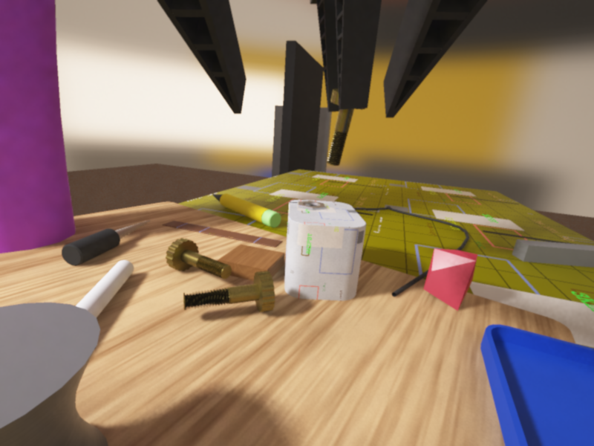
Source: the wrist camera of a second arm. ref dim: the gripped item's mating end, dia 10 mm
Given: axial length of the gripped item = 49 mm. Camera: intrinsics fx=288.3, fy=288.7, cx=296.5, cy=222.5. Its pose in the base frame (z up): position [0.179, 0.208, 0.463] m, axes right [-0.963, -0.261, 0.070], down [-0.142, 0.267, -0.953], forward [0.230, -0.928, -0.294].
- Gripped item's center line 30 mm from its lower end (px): (343, 122)
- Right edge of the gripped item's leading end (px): (339, 164)
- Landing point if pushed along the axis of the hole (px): (328, 204)

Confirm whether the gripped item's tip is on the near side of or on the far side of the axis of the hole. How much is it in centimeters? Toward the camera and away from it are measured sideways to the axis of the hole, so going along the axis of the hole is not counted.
Can't tell exactly from this view: somewhere between 0.1 cm to the near side and 1.4 cm to the far side. I'd look again from closer, or from another side.

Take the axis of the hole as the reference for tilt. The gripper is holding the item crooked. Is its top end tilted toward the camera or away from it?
toward

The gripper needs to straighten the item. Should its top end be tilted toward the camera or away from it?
away

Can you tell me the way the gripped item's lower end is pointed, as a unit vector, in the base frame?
[0.17, -0.23, -0.96]

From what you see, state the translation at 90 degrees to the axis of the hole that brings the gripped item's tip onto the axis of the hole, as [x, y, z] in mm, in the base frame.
[12.4, 6.1, 0.0]

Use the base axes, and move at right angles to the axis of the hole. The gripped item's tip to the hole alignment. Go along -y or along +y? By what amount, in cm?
Can't tell exactly from this view: probably between 0.2 cm +y and 1.4 cm +y. A closer look or another angle would help.

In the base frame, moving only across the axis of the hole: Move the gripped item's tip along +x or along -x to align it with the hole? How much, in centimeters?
+x, 1.2 cm

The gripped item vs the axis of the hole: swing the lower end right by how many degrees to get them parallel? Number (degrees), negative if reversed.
7

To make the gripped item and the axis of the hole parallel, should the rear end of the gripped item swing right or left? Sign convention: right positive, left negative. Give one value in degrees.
-7
